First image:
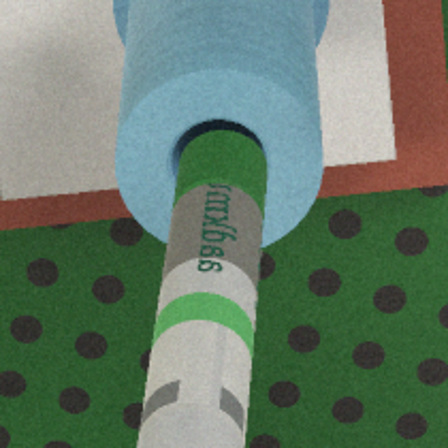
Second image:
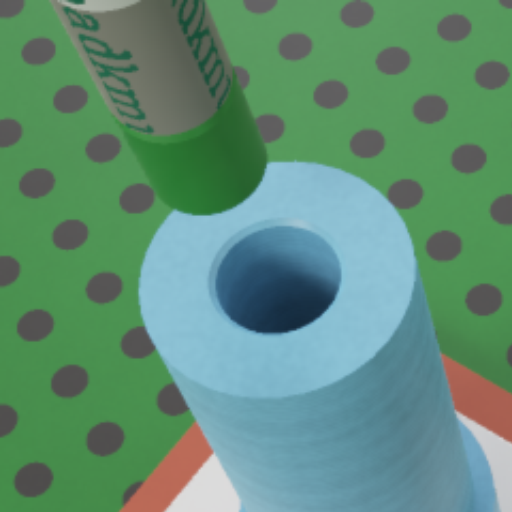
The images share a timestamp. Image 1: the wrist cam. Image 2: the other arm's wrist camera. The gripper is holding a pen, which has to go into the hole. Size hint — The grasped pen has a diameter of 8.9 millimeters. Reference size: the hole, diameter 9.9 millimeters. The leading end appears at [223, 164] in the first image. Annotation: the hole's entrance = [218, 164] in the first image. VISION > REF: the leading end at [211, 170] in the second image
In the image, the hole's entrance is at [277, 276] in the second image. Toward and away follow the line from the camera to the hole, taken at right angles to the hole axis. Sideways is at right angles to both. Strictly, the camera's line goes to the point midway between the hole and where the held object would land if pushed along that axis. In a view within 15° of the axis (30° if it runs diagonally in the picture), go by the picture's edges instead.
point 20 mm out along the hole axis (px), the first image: [217, 257]
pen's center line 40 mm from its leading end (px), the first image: [197, 389]
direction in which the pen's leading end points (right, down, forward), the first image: [0.10, -0.54, 0.84]
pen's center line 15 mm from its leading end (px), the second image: [154, 51]
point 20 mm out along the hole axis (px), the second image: [215, 120]
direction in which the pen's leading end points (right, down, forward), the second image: [0.02, 0.35, 0.94]
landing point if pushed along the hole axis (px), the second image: [240, 239]
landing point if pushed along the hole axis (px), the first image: [224, 123]

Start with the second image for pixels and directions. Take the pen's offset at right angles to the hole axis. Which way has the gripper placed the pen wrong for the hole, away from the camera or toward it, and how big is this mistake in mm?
Away from the camera, 4.4 mm.

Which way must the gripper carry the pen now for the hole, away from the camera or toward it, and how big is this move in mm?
Toward the camera, 4.4 mm.

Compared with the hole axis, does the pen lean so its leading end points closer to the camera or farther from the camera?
farther

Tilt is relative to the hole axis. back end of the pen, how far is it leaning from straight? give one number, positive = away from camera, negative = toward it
-3°

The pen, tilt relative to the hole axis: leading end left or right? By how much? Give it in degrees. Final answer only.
right, 2 degrees

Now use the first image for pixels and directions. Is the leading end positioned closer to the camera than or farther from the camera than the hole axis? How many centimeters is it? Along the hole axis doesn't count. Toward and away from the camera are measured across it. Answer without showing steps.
closer, 0.47 cm

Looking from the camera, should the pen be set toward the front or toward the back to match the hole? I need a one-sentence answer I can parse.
It should be set toward the back.

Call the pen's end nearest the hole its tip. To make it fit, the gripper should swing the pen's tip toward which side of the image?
Left

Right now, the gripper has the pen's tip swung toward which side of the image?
Right
